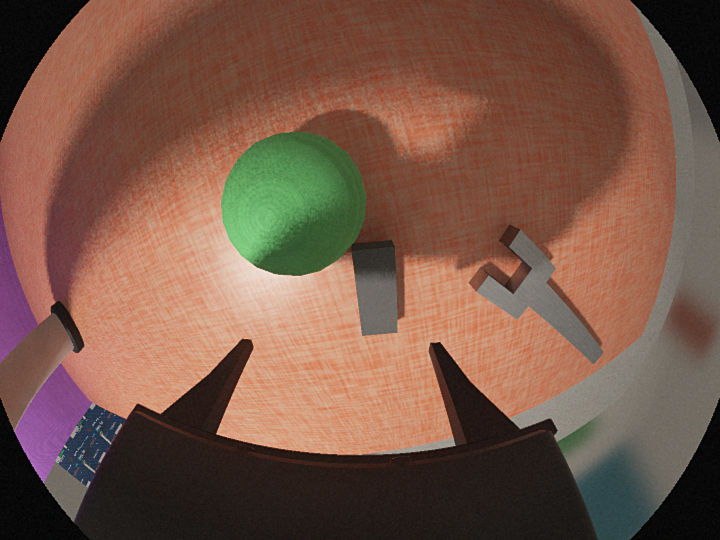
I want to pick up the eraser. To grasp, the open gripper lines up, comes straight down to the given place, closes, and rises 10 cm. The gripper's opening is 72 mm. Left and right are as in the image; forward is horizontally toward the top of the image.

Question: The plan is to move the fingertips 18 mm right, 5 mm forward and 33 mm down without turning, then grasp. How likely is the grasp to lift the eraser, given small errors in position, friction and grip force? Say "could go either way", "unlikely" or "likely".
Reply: could go either way
